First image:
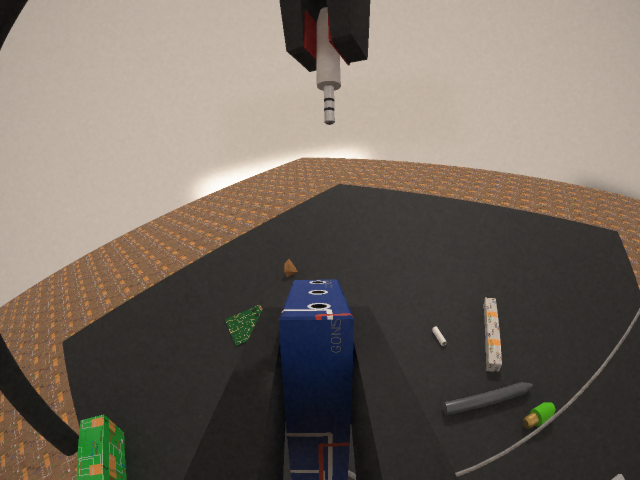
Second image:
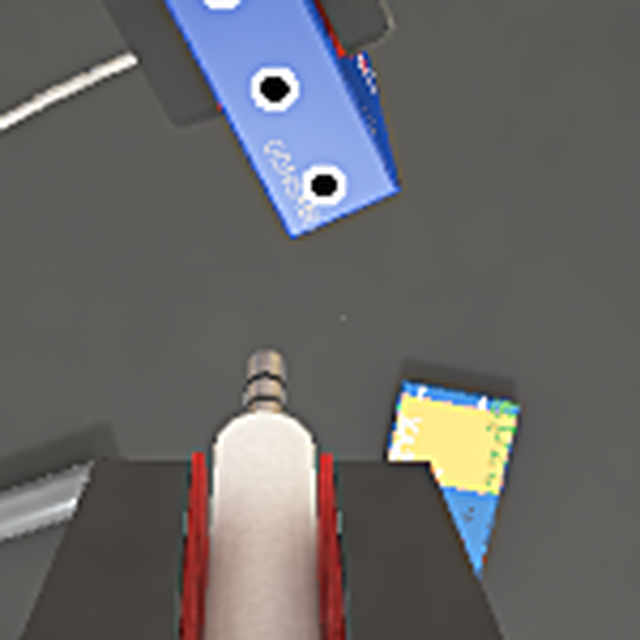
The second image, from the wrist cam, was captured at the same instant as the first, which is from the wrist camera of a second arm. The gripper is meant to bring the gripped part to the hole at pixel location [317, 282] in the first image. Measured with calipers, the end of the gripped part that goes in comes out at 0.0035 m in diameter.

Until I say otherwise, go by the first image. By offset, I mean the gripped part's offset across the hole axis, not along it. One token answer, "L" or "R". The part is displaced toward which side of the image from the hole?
R

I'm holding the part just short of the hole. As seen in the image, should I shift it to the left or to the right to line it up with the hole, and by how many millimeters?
To the left, 4.7 mm

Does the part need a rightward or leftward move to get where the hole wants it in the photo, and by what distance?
Leftward, 4.7 mm

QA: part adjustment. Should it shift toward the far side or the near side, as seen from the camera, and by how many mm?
Far side, 7.8 mm
